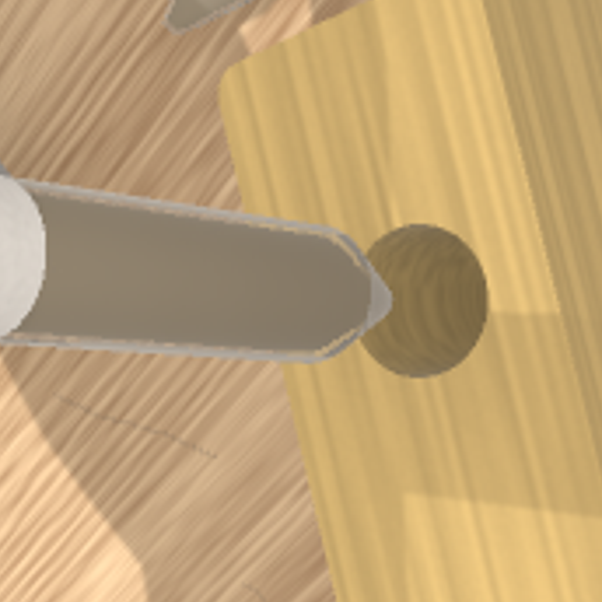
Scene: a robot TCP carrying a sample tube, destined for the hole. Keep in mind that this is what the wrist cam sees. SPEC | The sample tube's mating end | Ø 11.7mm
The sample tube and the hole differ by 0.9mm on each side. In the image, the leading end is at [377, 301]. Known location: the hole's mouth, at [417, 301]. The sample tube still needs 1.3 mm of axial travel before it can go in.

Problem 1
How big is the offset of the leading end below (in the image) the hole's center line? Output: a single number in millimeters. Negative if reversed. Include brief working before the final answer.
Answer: Leading end at [377, 301], hole at [417, 301]
Gap along the axis ≈ 1.3 mm
Pushed straight in, it lands at [386, 300]
Its miss has a component of 2.8 px toward the top of the picture
Scale that way ≈ 11.37 px/mm
Offset = 2.8 / 11.37 = 0.2 mm
So: -0.2
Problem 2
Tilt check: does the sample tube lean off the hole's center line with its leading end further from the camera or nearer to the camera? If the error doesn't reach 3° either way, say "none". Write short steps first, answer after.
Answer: If it were straight, the sample tube would be seen about 33° from end-on
It's seen about 32° from end-on
Its back end leans 33 - 32 = 1° nearer to the camera, so its leading end points further from the camera
So: none
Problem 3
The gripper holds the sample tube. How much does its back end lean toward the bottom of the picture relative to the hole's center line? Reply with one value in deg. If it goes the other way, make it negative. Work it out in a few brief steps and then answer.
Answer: Leading end at [377, 301]
30 mm back along its center line: [166, 278]
If it were straight, that would be at [157, 318]
The difference has a component of 38.9 px toward the top of the picture
At about 12.92 px/mm, that's 38.9 / 12.92 = 3.0 mm
Its back end leans asin(3.0 / 30) = 6° that way, so its leading end points toward the bottom of the picture
So: -6
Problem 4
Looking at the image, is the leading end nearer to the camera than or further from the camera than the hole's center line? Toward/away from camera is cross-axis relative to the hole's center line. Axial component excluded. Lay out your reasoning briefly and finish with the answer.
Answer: Leading end at [377, 301], hole at [417, 301]
Gap along the axis ≈ 1.3 mm
Pushed straight in, it lands at [386, 300]
Its miss has a component of 31.1 px further from the camera
Scale that way ≈ 10.11 px/mm
Offset = 31.1 / 10.11 = 3.1 mm
So: further
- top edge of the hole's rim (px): [413, 224]
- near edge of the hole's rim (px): [488, 295]
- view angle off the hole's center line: 32°
